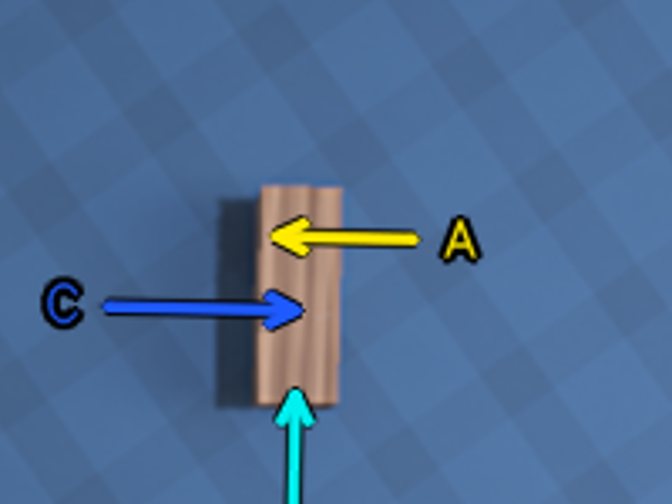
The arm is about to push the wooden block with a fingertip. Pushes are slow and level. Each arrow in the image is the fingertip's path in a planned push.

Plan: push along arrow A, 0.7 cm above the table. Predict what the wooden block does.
It slides, and turns counterclockwise by about 40° (seen from above).
